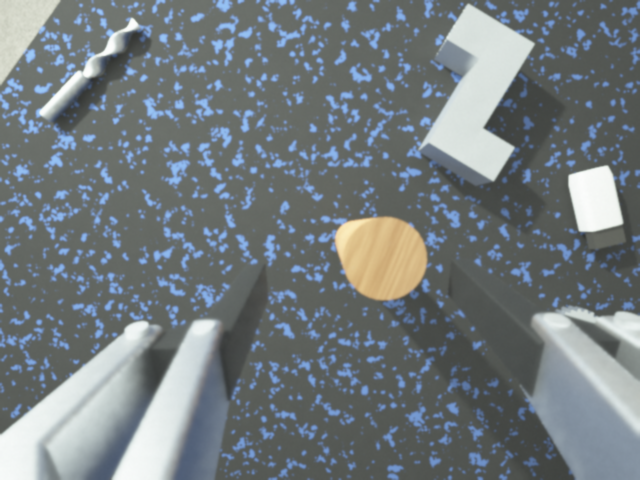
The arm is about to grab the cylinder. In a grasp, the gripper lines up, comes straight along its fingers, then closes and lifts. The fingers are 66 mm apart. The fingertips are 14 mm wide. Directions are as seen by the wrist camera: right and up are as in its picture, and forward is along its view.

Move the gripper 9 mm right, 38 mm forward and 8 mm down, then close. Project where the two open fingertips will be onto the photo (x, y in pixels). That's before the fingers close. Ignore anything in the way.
(298, 287) and (434, 283)

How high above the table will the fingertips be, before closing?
70 mm

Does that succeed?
No
